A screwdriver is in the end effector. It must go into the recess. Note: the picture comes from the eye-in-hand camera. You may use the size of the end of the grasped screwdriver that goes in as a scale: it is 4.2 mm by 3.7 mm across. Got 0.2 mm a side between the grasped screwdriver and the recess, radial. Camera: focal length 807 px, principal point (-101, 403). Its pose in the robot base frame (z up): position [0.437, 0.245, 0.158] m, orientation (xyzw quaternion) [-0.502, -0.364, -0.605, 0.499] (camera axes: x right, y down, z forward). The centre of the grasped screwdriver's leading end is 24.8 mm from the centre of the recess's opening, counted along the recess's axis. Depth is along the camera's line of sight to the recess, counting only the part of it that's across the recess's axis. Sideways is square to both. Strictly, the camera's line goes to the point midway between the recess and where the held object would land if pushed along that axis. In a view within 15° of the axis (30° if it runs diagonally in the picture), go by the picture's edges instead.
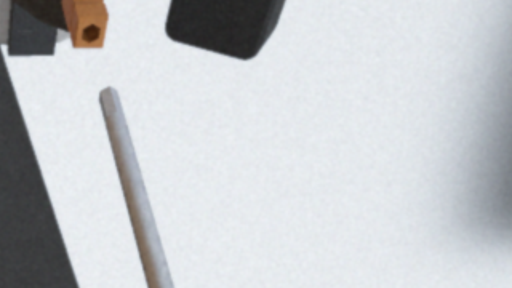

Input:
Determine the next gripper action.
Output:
It's lined up and straight, so slide it straight in.
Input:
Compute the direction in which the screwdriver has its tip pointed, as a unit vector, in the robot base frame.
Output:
[-0.62, 0.76, 0.19]
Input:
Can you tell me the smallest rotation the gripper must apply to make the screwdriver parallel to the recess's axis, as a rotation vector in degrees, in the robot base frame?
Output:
[0, 0, 0]
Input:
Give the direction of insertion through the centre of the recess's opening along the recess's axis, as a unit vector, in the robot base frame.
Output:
[-0.62, 0.76, 0.19]
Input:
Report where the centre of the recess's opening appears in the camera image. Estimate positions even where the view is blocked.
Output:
(91, 33)
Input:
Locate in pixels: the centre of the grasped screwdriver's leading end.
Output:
(107, 93)
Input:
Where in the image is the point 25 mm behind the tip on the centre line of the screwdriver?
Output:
(127, 166)
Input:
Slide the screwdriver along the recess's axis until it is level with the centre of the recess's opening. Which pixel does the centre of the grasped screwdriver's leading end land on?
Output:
(91, 33)
